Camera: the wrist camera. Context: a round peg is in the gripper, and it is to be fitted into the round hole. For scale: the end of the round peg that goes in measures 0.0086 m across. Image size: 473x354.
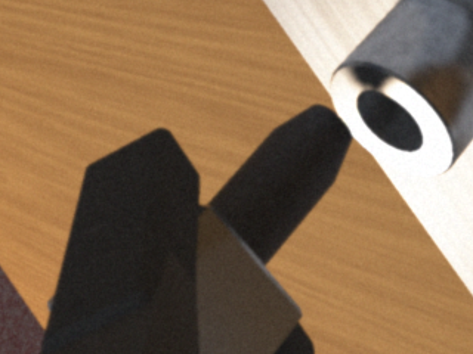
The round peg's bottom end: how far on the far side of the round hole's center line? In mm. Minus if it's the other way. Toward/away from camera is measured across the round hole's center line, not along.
2.2
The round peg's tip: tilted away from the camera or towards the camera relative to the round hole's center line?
towards
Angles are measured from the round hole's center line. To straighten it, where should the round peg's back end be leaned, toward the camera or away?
It should be leaned toward the camera.
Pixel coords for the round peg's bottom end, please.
(332, 122)
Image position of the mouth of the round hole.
(389, 121)
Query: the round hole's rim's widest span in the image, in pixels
84 px
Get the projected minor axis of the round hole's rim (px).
42 px
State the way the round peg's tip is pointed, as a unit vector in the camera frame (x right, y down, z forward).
[0.64, -0.63, 0.44]
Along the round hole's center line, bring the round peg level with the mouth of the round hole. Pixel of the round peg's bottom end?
(350, 101)
